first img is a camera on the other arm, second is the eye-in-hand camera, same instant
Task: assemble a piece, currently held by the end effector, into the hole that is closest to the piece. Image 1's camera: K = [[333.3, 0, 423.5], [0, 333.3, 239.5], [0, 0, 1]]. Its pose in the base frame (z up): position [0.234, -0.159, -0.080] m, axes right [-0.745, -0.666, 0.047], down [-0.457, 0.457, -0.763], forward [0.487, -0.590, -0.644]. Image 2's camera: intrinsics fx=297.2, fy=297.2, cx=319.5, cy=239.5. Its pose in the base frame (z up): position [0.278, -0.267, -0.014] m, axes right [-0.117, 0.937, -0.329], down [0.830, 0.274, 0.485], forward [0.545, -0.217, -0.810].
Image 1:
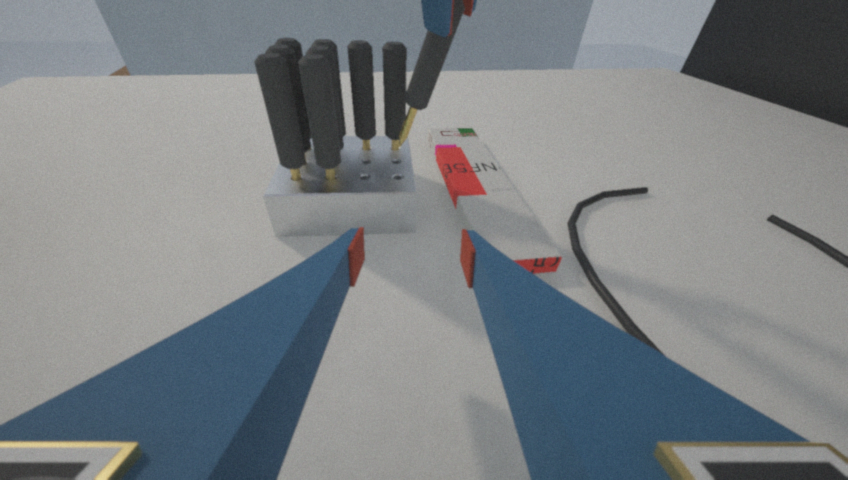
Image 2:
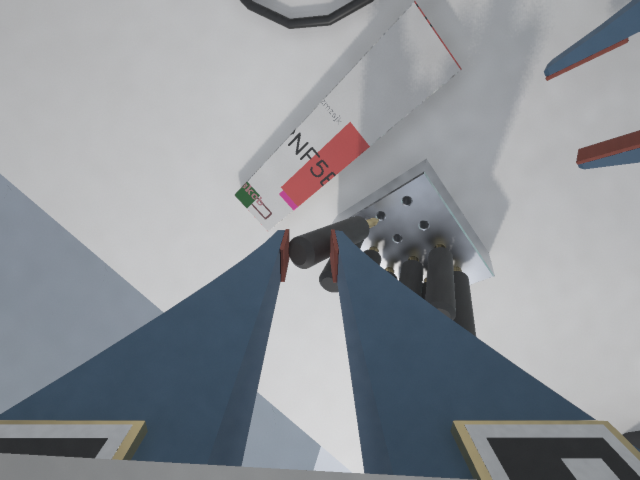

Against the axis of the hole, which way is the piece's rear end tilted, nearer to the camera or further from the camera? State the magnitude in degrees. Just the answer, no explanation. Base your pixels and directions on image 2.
Nearer, 9°
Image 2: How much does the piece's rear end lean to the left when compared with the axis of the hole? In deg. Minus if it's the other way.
18
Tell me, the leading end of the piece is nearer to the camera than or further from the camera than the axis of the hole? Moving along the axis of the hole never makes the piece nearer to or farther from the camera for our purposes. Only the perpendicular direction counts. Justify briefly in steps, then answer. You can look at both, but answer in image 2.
Image 2: tip at (378, 219), hole at (380, 216)
Image 1: tip at (399, 147), hole at (396, 161)
Let g be the gap along the axis, d the offset away from image 2's camera, and s the offset to the right in image 2
s ≈ -0.4 mm
In image 2 it looks 2.1 mm out along the axis: 0.45 g + 0.9 d = 2.1
In image 1 it looks 7.2 mm out along the axis: 0.89 g + 0.36 d - 0.28 s = 7.2
Solving: g = 8.8 mm, d = -2.1 mm
=> Nearer
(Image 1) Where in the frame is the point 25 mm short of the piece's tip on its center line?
(416, 99)
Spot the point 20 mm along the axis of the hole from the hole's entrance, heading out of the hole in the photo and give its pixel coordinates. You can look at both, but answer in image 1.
(396, 125)
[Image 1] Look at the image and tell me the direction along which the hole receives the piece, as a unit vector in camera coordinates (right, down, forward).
[-0.05, 0.76, 0.64]
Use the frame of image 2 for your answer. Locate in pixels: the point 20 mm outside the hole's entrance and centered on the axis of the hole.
(374, 232)
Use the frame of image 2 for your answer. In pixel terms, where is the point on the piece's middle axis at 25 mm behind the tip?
(356, 229)
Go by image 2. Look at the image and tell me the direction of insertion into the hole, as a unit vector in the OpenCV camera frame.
[0.33, -0.48, 0.81]
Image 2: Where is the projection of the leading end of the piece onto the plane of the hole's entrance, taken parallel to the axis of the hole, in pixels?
(381, 212)
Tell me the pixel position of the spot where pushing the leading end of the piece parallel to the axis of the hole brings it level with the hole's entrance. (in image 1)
(399, 162)
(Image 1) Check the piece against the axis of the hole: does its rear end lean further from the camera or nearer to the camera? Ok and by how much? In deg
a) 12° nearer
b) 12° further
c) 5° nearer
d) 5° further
d
